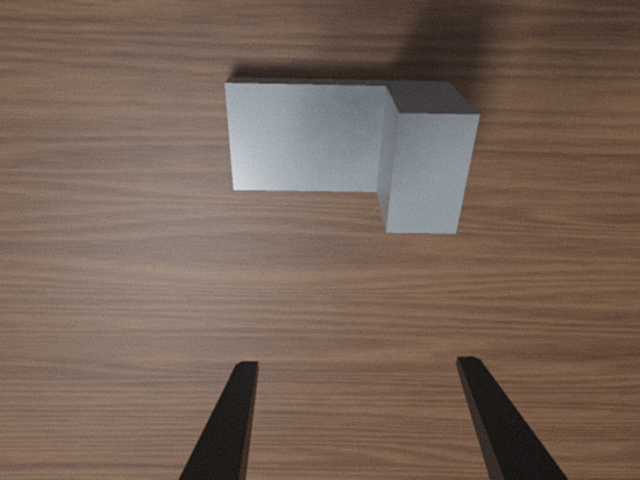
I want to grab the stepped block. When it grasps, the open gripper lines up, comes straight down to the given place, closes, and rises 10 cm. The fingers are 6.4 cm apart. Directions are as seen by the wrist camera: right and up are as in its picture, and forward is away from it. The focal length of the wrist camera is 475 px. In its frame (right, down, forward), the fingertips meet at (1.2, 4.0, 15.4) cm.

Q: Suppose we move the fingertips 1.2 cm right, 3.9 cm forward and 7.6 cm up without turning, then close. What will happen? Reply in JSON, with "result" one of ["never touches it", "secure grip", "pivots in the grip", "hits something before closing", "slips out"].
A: {"result": "secure grip"}
